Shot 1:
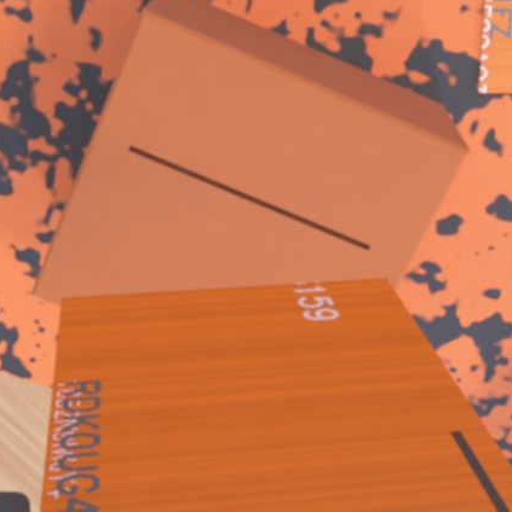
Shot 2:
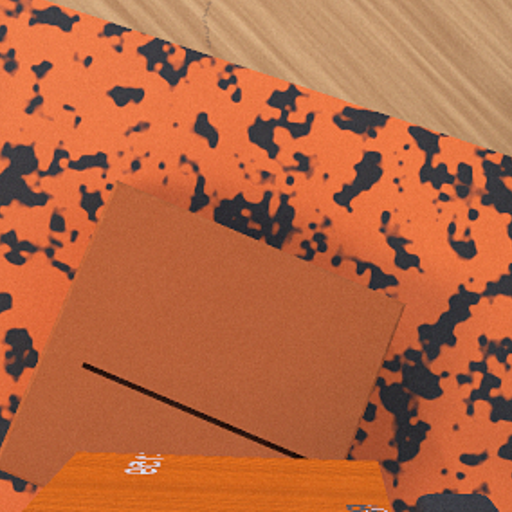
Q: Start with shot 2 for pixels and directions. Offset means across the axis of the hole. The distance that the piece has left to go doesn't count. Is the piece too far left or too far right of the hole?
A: right
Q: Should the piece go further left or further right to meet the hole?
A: left
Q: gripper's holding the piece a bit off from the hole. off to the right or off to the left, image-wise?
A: to the right
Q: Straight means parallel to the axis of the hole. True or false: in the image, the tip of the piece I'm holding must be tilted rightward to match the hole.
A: False
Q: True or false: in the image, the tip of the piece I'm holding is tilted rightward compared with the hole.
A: True
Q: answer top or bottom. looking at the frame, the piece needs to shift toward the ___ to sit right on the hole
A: bottom
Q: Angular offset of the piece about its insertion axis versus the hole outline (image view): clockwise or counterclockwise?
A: counterclockwise
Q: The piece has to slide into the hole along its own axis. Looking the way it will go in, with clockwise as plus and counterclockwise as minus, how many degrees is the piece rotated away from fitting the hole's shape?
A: -23°
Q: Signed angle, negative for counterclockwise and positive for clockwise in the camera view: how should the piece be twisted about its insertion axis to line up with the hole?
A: 23°
